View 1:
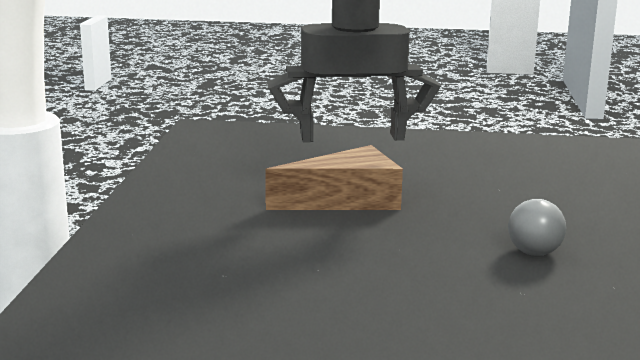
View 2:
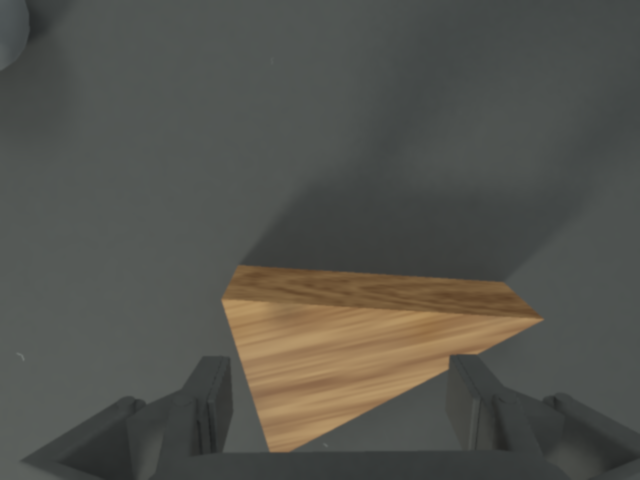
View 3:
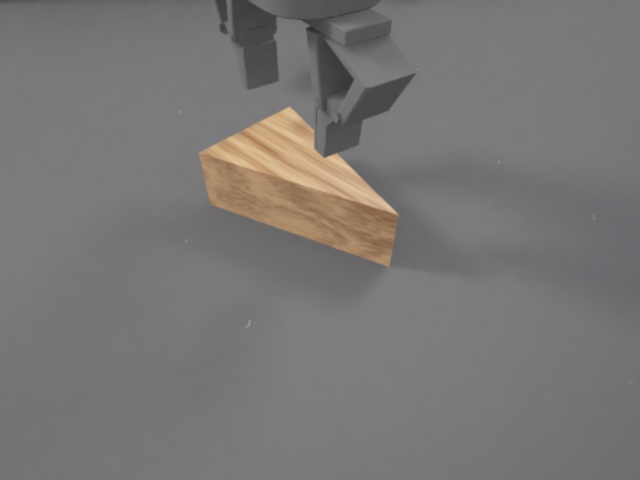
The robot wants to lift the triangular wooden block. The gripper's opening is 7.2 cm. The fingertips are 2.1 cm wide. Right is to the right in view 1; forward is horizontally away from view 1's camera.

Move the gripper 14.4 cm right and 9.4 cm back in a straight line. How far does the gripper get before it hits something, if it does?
All the way
